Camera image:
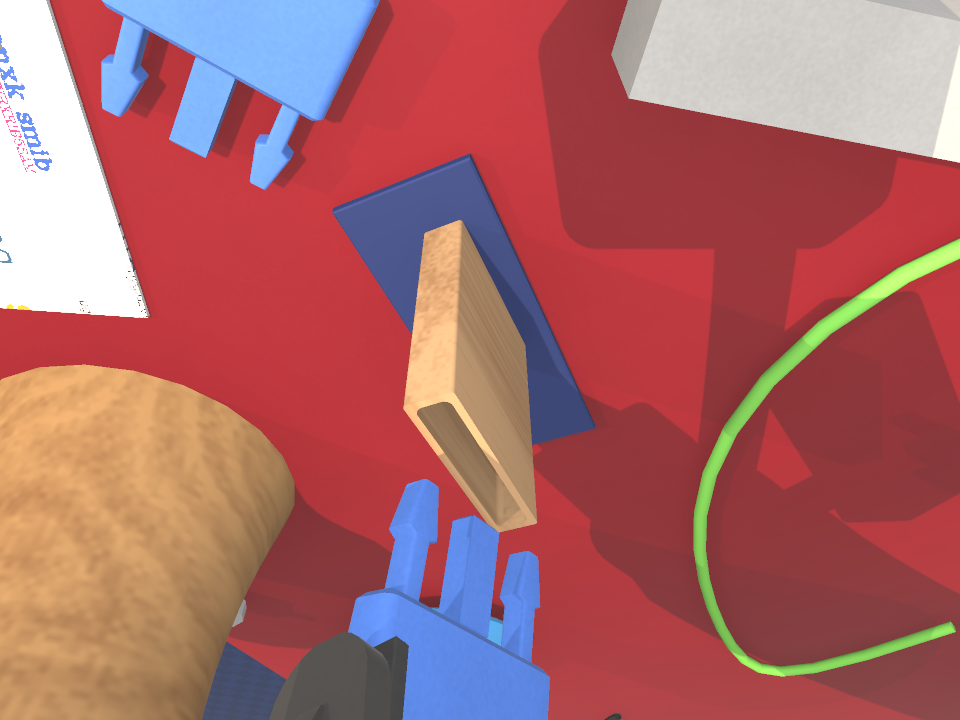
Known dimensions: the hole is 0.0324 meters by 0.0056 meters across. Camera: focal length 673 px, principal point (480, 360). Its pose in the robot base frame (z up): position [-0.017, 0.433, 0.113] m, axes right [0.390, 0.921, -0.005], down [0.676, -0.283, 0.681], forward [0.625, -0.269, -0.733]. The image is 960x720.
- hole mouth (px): (476, 470)
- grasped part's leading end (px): (476, 524)
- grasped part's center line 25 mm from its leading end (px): (453, 703)
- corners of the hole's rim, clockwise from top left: (413, 410), (449, 399), (528, 521), (498, 528)
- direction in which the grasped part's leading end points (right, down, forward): [0.12, -0.76, 0.64]
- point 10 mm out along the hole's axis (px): (475, 525)
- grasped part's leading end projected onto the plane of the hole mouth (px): (477, 483)
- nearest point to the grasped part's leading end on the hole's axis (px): (475, 511)

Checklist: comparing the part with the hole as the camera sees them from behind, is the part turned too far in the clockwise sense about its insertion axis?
No

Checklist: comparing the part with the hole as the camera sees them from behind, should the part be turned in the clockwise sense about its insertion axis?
Yes

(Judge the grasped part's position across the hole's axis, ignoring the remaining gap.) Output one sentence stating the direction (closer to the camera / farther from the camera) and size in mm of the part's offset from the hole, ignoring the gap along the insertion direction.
The part is 3 mm farther from the camera.

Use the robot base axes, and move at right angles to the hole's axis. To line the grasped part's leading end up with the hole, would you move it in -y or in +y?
+y

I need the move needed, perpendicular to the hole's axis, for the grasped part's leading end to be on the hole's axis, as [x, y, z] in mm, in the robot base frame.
[-3.0, 1.2, 0.0]

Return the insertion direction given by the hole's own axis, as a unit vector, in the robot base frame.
[0.00, 0.00, -1.00]

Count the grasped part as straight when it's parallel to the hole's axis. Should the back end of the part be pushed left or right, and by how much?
Right, 6°

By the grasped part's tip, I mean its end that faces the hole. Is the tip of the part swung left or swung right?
It's swung right.

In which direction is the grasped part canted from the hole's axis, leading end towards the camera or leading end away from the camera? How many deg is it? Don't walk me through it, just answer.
towards, 7°
